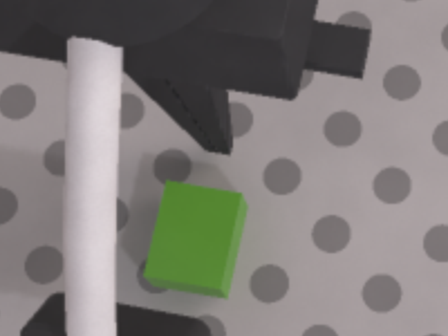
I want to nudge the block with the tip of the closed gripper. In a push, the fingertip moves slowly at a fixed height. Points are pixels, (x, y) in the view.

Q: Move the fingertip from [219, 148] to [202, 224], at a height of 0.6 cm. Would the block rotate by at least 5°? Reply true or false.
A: false
